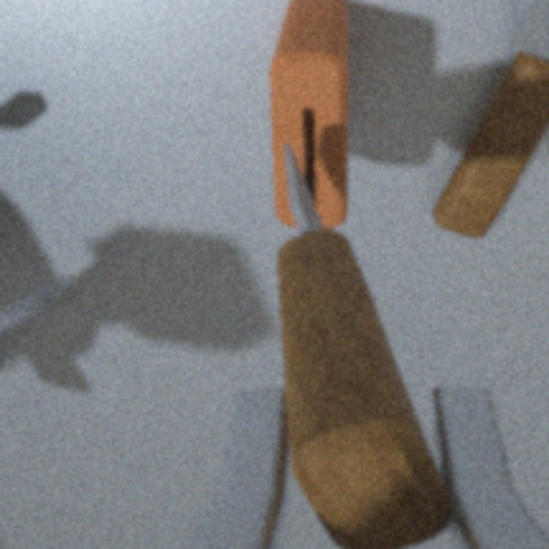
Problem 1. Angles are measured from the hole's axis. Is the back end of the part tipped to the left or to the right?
right

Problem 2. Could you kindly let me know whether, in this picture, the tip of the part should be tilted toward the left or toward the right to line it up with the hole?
The tip should be tilted toward the right.

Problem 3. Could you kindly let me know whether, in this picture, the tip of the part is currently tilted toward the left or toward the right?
The tip is tilted toward the left.

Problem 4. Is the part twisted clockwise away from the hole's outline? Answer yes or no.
No

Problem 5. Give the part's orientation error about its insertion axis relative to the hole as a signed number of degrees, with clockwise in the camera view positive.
-19°

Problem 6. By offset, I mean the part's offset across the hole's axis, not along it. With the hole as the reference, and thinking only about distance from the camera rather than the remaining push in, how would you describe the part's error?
Further from the camera than the target

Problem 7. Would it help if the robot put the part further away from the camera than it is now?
No

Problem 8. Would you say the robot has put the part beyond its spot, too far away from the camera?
Yes

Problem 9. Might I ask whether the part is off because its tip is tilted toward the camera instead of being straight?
No

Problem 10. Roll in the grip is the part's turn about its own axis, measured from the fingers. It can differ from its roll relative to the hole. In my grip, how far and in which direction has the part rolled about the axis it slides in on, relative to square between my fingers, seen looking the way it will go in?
19° counterclockwise

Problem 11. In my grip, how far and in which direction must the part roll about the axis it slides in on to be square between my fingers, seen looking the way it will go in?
19° clockwise

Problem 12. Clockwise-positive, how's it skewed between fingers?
-19°
